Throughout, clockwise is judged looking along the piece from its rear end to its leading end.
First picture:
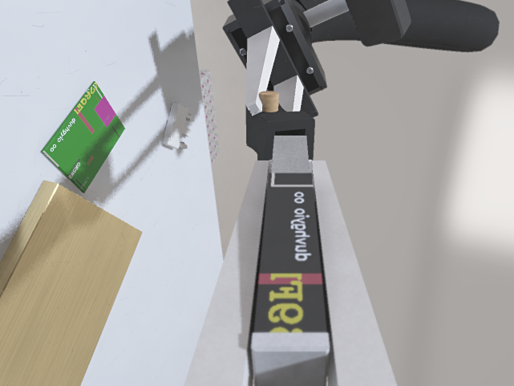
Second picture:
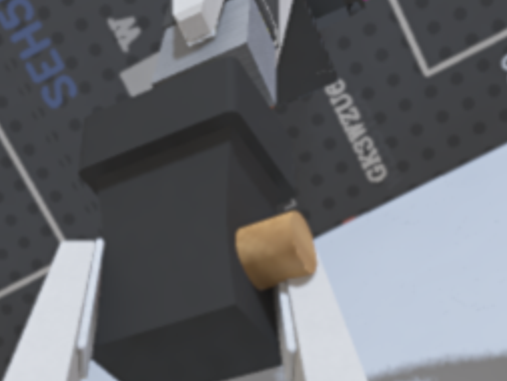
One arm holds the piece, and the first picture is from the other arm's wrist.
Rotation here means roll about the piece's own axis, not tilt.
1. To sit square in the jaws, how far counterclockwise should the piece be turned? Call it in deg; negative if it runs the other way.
-30
